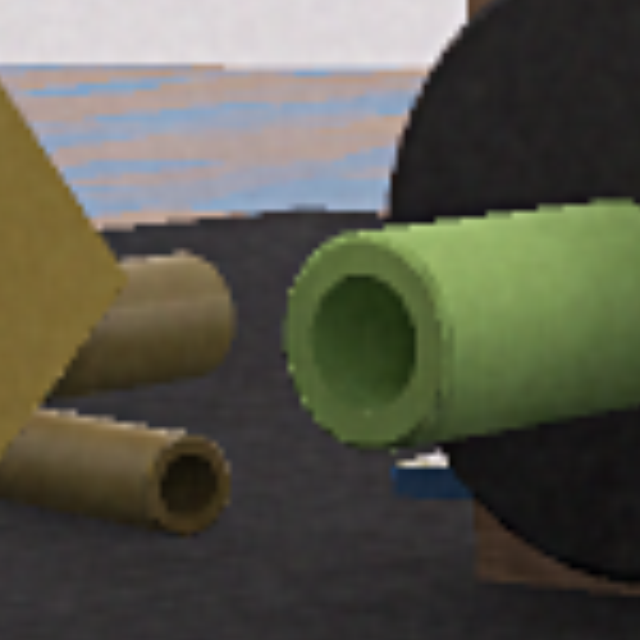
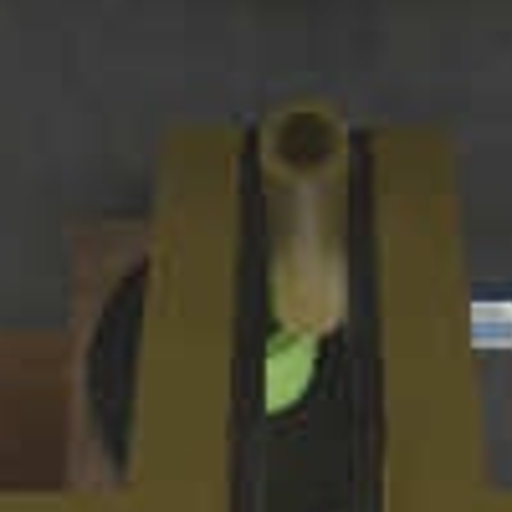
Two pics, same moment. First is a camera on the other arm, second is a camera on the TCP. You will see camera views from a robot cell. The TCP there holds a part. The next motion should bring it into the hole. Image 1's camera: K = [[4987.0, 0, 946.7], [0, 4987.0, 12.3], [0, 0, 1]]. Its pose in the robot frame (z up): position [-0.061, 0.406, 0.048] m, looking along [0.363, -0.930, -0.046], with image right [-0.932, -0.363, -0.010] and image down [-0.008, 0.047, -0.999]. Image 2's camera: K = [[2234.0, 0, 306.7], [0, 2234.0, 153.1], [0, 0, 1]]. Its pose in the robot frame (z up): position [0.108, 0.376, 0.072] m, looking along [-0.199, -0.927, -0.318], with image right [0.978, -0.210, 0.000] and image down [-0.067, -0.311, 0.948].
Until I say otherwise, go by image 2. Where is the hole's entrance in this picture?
[253, 305]

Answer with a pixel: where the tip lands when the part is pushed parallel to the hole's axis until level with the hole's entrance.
[309, 324]

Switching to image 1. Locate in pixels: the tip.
[186, 316]

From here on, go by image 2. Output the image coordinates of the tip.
[309, 303]

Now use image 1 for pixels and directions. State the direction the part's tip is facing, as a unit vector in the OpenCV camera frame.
[0.54, -0.04, 0.84]

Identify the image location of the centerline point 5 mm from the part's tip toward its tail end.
[119, 326]

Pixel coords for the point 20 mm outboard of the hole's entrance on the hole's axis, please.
[96, 383]

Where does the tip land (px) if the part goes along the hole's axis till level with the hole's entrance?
[285, 302]

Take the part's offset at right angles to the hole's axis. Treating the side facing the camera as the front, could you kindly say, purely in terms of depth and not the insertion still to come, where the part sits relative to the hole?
Behind it

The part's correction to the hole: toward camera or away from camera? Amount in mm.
Toward camera, 5.0 mm.

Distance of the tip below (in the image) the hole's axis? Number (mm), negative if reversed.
-2.7

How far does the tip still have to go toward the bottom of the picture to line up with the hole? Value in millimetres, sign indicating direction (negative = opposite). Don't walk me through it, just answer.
2.7

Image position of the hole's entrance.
[363, 342]

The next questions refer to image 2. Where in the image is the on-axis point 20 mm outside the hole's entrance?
[247, 246]

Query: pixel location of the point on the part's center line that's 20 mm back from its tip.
[308, 241]

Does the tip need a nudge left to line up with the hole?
yes

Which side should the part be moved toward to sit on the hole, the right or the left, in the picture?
left
